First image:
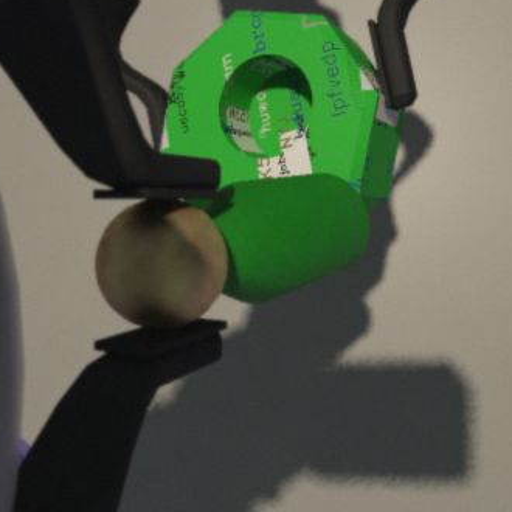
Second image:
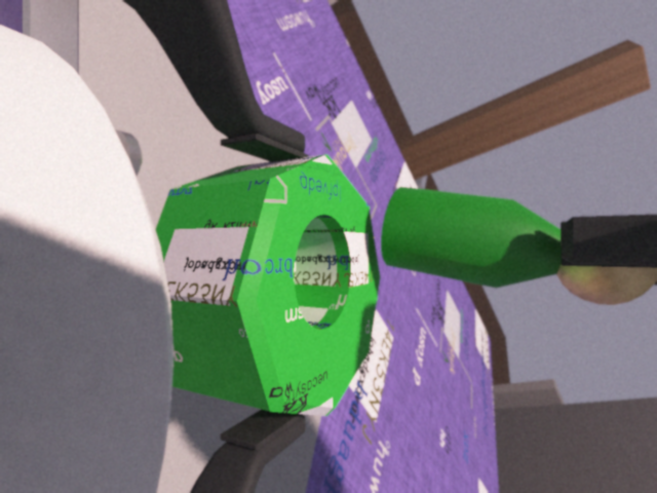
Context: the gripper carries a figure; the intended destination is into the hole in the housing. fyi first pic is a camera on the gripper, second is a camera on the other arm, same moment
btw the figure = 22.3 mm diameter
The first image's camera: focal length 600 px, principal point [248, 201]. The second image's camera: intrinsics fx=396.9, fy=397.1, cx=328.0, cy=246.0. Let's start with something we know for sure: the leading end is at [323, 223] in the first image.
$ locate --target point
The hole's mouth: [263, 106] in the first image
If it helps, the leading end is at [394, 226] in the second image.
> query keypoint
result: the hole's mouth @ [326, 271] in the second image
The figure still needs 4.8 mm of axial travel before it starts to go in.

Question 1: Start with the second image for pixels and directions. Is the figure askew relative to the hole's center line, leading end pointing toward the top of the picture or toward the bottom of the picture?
up
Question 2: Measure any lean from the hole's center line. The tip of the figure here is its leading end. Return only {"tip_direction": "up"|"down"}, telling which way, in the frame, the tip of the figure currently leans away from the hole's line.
{"tip_direction": "up"}
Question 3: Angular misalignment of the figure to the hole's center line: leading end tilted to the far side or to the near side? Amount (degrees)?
3° to the near side
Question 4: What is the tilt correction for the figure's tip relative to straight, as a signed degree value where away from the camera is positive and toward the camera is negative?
+3°
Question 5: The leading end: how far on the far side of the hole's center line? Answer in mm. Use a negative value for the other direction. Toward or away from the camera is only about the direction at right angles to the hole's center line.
30
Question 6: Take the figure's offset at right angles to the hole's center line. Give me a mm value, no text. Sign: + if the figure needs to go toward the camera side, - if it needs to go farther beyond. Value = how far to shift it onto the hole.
30
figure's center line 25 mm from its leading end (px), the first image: [256, 239]
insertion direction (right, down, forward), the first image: [0.46, 0.00, 0.89]
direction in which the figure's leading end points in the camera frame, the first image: [0.60, -0.09, 0.80]
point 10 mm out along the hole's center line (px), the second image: [368, 273]
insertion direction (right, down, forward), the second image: [-0.87, 0.00, 0.49]
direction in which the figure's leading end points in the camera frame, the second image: [-0.89, -0.18, 0.42]
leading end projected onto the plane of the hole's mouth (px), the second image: [378, 226]
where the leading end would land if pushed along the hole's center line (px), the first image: [330, 222]
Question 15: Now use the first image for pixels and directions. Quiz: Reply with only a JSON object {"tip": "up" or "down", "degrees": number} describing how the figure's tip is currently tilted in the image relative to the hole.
{"tip": "up", "degrees": 7}
